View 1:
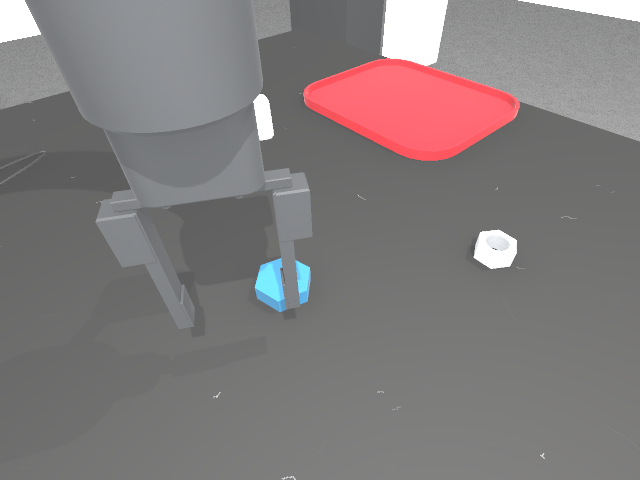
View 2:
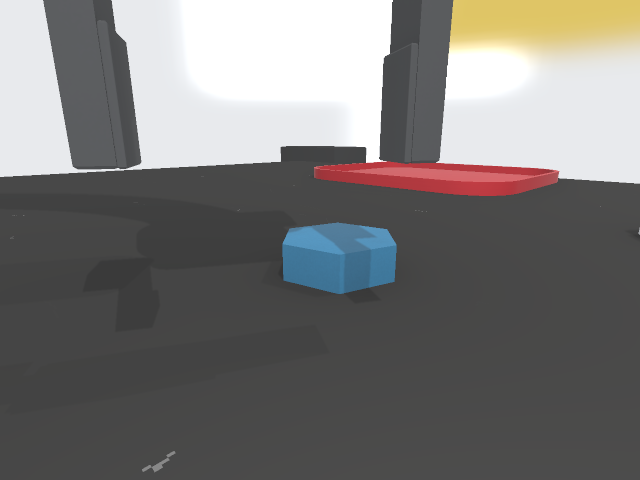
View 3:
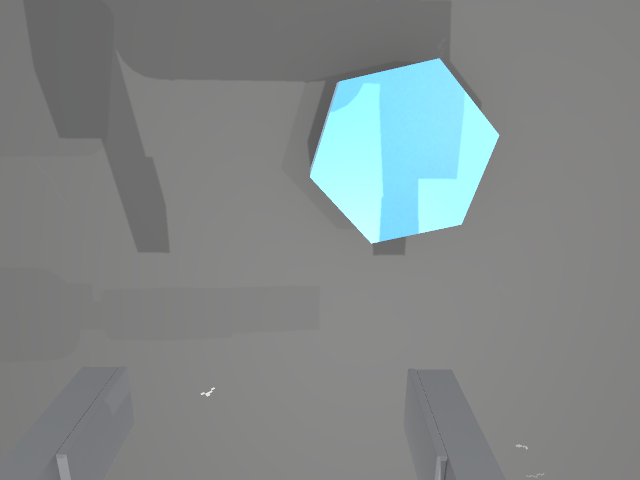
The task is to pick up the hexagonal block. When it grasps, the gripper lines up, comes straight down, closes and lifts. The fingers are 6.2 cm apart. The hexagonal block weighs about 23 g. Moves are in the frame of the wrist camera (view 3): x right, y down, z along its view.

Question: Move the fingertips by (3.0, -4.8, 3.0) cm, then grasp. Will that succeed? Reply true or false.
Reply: true

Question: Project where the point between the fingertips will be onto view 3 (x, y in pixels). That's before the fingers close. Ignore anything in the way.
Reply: (381, 197)

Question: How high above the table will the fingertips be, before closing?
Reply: 0.6 cm
